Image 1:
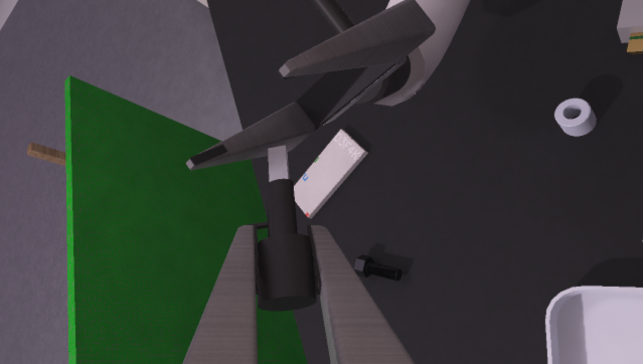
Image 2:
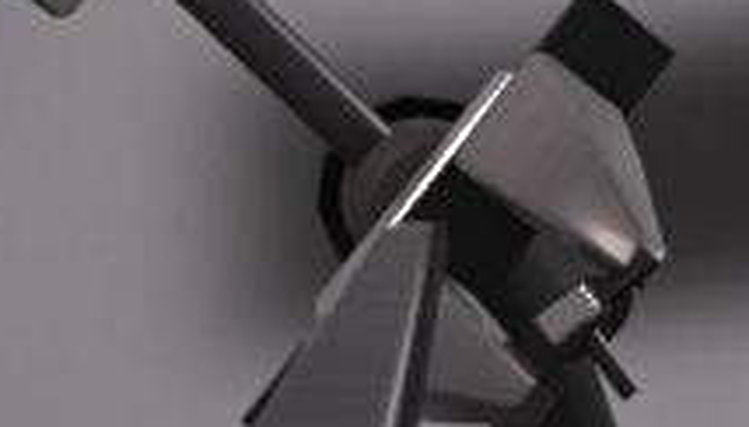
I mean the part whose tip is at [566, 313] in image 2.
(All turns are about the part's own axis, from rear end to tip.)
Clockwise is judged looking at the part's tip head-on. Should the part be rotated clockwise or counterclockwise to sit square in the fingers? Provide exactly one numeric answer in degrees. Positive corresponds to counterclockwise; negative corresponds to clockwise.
16

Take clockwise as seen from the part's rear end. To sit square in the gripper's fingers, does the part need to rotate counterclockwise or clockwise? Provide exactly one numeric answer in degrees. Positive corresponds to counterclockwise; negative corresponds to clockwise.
-16

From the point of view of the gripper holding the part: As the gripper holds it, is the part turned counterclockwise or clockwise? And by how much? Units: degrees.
Counterclockwise, 16°
